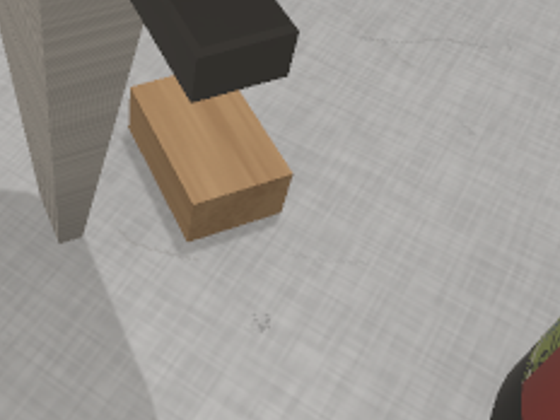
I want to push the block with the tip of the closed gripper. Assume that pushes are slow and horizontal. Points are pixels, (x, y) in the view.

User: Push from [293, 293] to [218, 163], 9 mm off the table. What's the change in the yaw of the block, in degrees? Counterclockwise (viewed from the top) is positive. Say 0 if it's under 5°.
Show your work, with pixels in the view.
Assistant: In the view, it goes mostly up.
The center of mass is at [204, 149]. Projected to the push's height, it's at [205, 143].
The push's line passes through the center of mass.
Pushing up, through the center of mass, slides it with almost no turn.
Answer: 0
